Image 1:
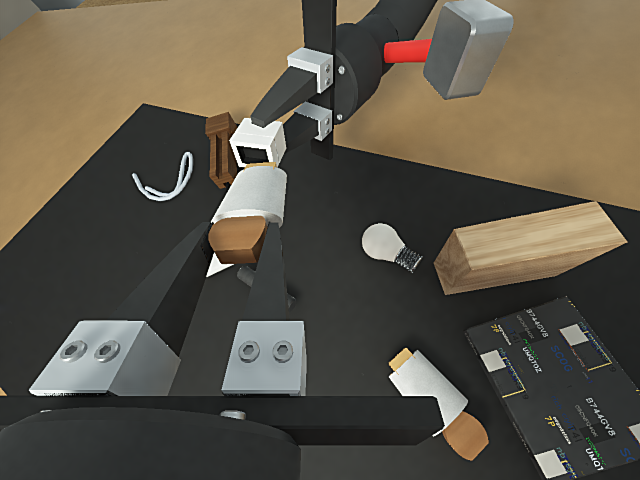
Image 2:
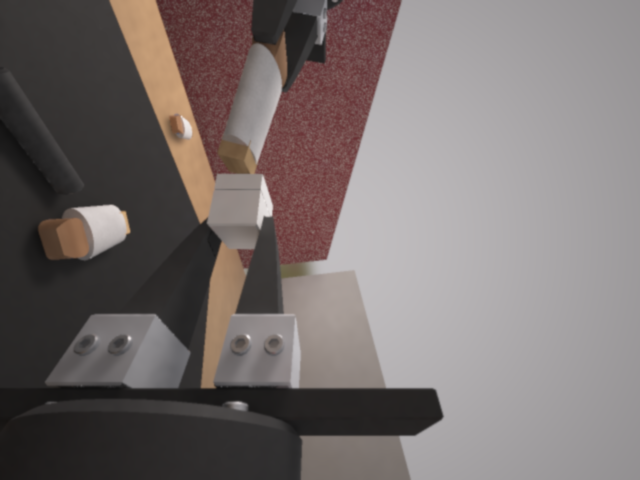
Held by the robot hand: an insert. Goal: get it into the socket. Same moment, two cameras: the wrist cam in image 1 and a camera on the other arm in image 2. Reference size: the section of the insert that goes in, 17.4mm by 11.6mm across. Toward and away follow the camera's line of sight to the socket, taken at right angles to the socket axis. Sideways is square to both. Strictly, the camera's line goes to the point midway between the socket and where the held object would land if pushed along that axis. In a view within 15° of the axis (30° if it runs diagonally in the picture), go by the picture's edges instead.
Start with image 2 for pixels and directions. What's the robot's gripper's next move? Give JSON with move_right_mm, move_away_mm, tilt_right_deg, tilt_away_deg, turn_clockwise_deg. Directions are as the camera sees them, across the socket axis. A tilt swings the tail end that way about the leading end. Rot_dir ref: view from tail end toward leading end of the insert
{"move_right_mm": 6.4, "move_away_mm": 6.4, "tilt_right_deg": -8, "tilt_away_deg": 17, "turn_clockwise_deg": 5}
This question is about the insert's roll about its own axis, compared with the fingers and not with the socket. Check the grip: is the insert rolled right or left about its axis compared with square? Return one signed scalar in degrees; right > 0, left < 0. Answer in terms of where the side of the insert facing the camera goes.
+5
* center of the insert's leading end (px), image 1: (263, 171)
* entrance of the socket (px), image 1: (253, 156)
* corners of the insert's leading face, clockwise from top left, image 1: (247, 163), (275, 161), (278, 178), (252, 180)
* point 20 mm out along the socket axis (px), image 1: (240, 179)
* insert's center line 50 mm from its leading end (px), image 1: (245, 226)
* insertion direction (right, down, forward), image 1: [0.22, -0.82, 0.53]
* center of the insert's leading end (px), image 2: (236, 166)
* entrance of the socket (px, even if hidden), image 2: (247, 191)
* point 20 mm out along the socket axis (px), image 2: (252, 157)
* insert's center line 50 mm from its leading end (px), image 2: (266, 73)
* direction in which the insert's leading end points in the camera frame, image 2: [-0.23, 0.95, -0.19]
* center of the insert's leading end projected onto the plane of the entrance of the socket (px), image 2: (233, 180)
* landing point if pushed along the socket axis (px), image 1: (267, 163)
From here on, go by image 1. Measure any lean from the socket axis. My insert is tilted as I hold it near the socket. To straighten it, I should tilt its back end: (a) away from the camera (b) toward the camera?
a
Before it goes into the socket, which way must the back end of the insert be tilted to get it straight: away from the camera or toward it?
The back end must be tilted 18° away from the camera.
